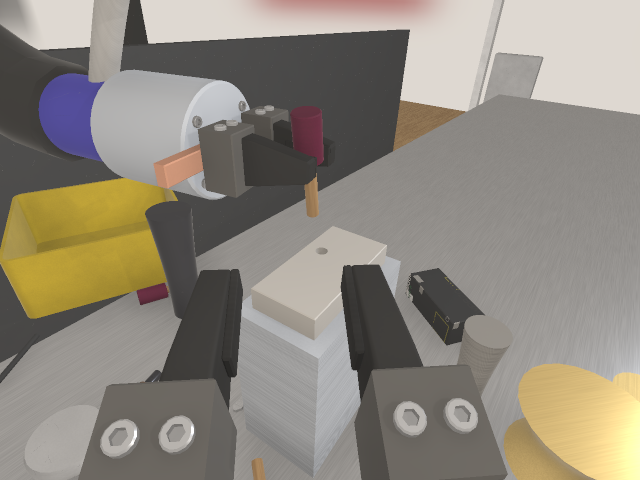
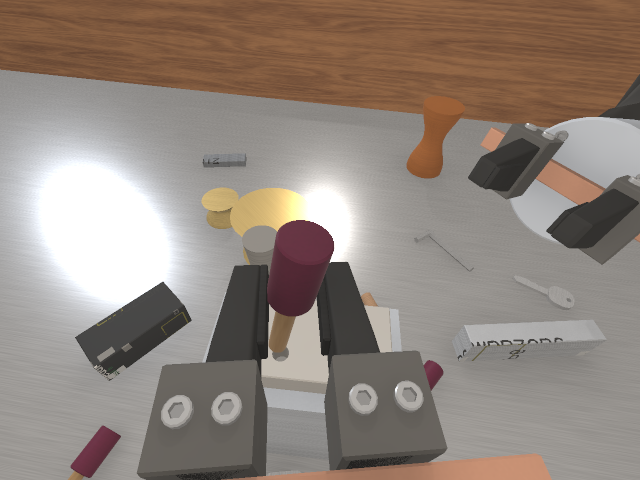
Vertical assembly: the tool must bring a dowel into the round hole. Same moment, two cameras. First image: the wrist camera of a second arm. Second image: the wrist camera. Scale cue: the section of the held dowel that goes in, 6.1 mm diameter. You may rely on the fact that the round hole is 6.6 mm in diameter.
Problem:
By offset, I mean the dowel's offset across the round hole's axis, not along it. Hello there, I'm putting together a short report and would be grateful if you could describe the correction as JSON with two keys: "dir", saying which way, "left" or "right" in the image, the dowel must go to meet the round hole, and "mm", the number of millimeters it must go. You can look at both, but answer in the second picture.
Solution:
{"dir": "right", "mm": 0.7}

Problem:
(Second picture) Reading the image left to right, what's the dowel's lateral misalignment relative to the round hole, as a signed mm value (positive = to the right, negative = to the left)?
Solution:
-0.7 mm

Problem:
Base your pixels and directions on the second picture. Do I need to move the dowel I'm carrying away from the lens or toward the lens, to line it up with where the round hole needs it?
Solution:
I need to move it away from the lens.

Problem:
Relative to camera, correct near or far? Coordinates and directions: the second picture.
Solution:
Far

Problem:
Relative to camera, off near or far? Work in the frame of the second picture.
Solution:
Near

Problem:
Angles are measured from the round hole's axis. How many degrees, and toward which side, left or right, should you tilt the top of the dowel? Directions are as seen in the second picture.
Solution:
10 degrees, left

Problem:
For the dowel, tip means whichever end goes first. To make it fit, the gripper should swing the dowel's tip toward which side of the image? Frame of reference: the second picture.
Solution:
Right

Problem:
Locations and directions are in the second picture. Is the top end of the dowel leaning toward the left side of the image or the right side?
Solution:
Right side
